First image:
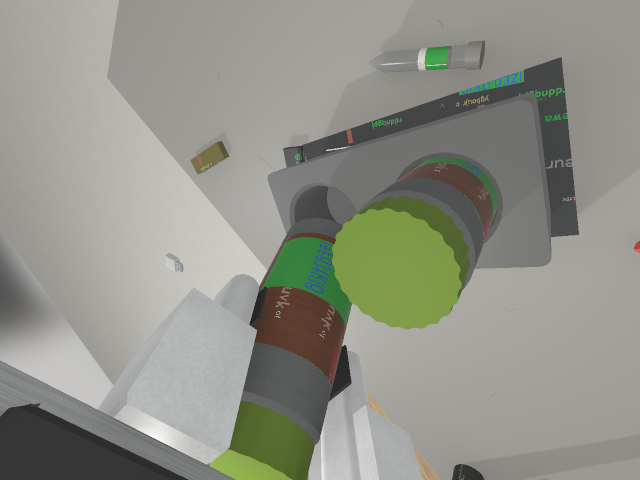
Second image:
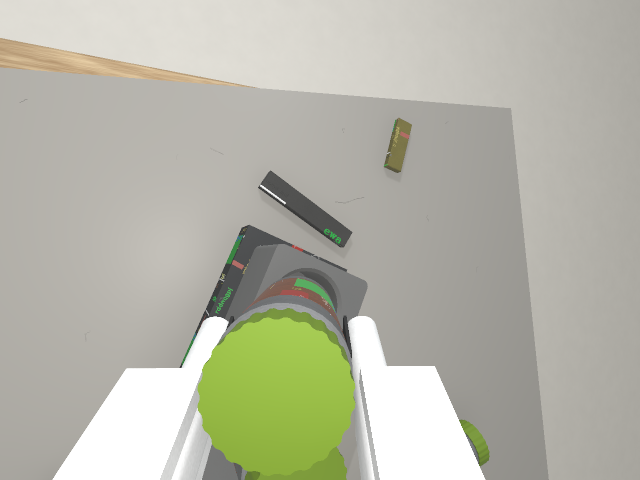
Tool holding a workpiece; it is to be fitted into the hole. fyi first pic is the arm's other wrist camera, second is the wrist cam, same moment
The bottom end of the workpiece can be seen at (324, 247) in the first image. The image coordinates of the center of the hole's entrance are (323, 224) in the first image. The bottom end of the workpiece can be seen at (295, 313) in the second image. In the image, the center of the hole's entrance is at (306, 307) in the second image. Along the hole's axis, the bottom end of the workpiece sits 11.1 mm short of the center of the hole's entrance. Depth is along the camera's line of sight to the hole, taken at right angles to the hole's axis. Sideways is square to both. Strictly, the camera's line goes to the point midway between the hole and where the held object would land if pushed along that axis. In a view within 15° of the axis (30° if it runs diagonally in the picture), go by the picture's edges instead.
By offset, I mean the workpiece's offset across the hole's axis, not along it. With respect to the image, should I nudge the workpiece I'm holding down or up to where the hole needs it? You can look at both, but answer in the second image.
up
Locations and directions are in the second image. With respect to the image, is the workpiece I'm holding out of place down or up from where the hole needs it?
down
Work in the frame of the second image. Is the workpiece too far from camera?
No
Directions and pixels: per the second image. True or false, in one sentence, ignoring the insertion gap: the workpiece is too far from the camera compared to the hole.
False, it is not too far from the camera.
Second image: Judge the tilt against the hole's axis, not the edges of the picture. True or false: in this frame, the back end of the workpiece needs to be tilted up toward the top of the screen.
True
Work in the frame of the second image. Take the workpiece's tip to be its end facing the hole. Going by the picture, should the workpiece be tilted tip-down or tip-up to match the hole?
tip-down
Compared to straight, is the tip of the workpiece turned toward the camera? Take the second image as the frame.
No
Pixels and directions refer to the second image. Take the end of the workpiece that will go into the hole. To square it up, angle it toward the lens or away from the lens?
Toward the lens
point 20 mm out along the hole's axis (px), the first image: (301, 238)
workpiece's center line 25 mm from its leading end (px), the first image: (310, 283)
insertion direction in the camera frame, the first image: [0.53, -0.38, 0.76]
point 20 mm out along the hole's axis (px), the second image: (320, 313)
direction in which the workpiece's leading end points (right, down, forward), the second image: [-0.02, 0.01, 1.00]
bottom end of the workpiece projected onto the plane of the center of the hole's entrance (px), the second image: (289, 310)
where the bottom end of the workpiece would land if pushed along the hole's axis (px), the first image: (335, 238)
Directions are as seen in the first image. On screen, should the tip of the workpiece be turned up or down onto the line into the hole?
down
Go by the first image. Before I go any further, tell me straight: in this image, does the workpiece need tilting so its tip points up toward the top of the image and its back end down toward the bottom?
No
